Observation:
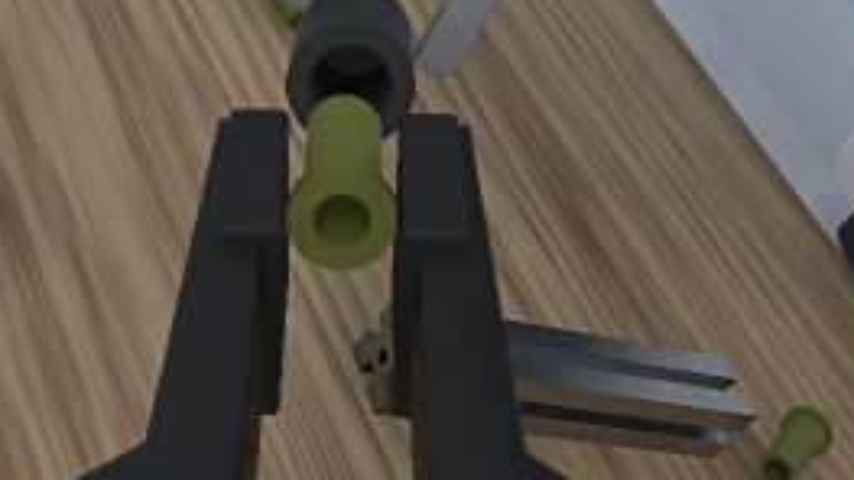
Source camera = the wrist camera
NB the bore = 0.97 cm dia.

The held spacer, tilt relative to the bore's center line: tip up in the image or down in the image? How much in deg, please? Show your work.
Tip at [344, 129]
20 mm back along its center line: [342, 206]
If it were straight, that would be at [339, 182]
The difference has a component of 24.9 px down in the image
At about 9.37 px/mm, that's 24.9 / 9.37 = 2.7 mm
Its back end leans asin(2.7 / 20) = 8° that way, so its tip points up in the image
Answer: Up, 8 degrees
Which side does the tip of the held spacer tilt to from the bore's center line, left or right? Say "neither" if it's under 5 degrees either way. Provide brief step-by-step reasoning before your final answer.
Tip at [344, 129]
20 mm back along its center line: [342, 206]
If it were straight, that would be at [339, 182]
The difference has a component of 2.5 px right
At about 9.82 px/mm, that's 2.5 / 9.82 = 0.3 mm
Its back end leans asin(0.3 / 20) = 1° that way, so its tip points left
Answer: neither
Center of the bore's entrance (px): [350, 87]
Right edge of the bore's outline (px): [390, 87]
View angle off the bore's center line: 14 degrees
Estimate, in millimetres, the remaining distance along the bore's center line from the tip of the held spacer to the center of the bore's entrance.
Unclear from nearly end-on: roughly 6 to 27 mm. A side view would settle it.
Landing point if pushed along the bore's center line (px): [346, 97]
